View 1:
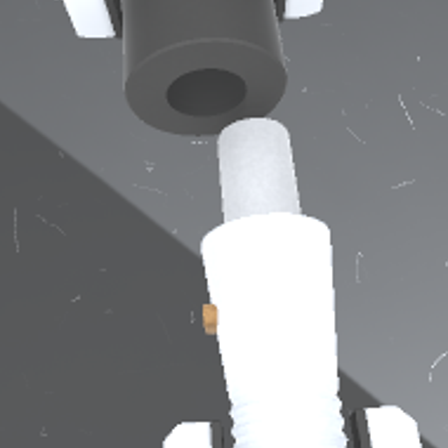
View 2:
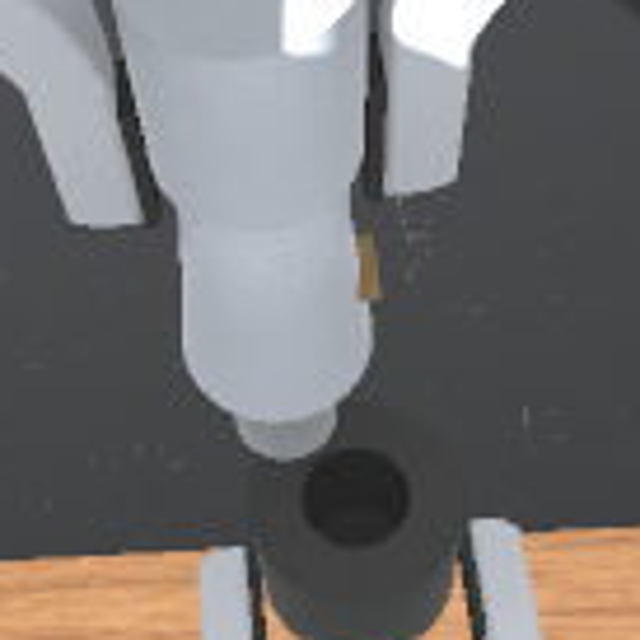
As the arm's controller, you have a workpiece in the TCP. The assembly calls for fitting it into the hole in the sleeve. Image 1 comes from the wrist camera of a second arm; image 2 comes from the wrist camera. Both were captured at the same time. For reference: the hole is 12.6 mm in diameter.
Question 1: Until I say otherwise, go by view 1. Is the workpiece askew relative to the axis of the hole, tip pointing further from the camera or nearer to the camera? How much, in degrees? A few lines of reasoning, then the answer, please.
Tip at (252, 137)
30 mm back along its center line: (273, 312)
If it were straight, that would be at (277, 312)
The difference has a component of 1.0 px nearer to the camera
At about 1.96 px/mm, that's 1.0 / 1.96 = 0.5 mm
Its tail end leans asin(0.5 / 30) = 1° that way, so its tip points further from the camera
So: further, 1°

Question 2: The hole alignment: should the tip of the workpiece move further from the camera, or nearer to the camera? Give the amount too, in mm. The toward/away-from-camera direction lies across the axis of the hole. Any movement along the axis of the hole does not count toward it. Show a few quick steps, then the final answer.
View 1: tip at (252, 137), hole at (206, 93)
View 2: tip at (285, 415), hole at (355, 497)
Let g be the gap along the axis, d the offset away from view 1's camera, and s the offset to the right in view 1
s ≈ 6.5 mm
In view 1 it looks 8.0 mm out along the axis: 0.81 g + 0.58 d - 0.02 s = 8.0
In view 2 it looks 10.0 mm out along the axis: 0.38 g + 0.92 d - 0.11 s = 10.0
Solving: g = 2.4 mm, d = 10.7 mm
So: nearer, 10.7 mm

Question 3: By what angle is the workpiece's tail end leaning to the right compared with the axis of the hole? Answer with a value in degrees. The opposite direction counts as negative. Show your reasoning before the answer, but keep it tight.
Tip at (252, 137)
30 mm back along its center line: (273, 312)
If it were straight, that would be at (277, 312)
The difference has a component of 3.6 px to the left
At about 6.94 px/mm, that's 3.6 / 6.94 = 0.5 mm
Its tail end leans asin(0.5 / 30) = 1° that way, so its tip points to the right
So: -1

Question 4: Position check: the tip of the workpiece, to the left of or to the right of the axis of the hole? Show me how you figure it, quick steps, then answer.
Tip at (252, 137), hole at (206, 93)
Gap along the axis ≈ 2.4 mm
Pushed straight in, it lands at (251, 125)
Its miss has a component of 40.1 px to the right
Scale that way ≈ 6.17 px/mm
Offset = 40.1 / 6.17 = 6.5 mm
So: right
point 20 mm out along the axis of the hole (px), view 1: (218, 210)
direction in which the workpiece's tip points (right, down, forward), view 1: [-0.07, -0.86, 0.50]
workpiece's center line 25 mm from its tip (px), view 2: (274, 306)
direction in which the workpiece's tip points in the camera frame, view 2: [0.05, 0.38, 0.92]
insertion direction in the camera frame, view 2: [0.07, 0.40, 0.92]
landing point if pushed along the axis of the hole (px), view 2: (287, 423)
